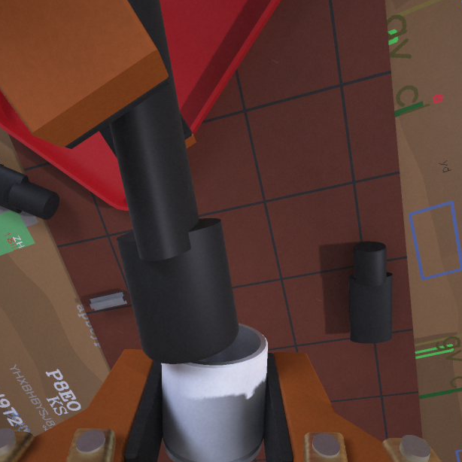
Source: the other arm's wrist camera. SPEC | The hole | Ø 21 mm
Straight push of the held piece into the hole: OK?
No. Tilt the held piece's back end 11 degrees to the right, pivoting on its tip. Shift the held piece 0.005 m to the right and 0.005 m away from the viewer. Then push it straight in.
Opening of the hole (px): (215,339)
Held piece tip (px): (192,339)
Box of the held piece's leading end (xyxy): [146, 319, 237, 363]
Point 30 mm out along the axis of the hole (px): (217,208)
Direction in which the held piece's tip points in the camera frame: [0.16, 0.96, 0.23]
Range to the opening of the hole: 8.5 cm
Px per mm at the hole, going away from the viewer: 1.9
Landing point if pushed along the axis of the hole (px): (192,349)
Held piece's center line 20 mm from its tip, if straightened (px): (192,247)
